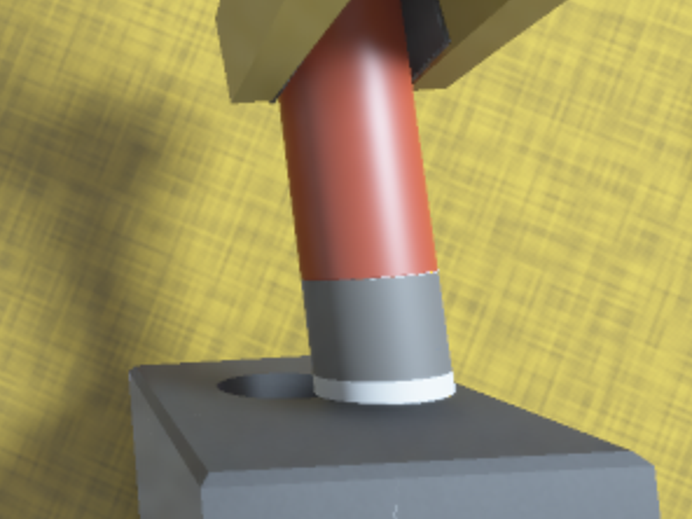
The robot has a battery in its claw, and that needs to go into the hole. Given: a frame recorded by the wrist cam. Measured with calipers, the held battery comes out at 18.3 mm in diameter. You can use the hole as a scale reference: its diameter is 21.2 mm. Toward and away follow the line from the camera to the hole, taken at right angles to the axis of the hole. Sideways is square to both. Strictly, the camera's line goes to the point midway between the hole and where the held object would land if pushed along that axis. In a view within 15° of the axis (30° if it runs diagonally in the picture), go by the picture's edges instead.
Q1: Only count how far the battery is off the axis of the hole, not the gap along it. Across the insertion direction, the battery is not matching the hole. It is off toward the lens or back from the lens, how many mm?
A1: Toward the lens, 15.3 mm.
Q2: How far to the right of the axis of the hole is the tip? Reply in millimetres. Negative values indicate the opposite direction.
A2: +14.4
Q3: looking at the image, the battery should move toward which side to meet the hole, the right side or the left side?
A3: the left side
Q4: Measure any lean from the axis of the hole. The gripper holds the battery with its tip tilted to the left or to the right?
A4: The tip is tilted to the right.
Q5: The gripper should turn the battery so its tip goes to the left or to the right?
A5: So the tip goes to the left.
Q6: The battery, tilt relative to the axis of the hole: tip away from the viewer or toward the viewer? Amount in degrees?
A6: Toward, 2°
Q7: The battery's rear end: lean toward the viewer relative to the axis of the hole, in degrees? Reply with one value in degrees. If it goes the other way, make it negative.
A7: -2
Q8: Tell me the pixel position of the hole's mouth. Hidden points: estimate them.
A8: (282, 385)
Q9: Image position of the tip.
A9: (383, 393)
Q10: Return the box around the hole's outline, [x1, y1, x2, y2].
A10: [216, 373, 350, 399]
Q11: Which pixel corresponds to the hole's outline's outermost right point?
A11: (350, 385)
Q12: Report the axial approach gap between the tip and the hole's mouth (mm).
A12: 2.0 mm
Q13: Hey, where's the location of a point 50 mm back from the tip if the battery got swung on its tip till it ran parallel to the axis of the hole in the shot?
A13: (349, 50)
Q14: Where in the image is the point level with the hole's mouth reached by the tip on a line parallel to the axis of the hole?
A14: (384, 407)
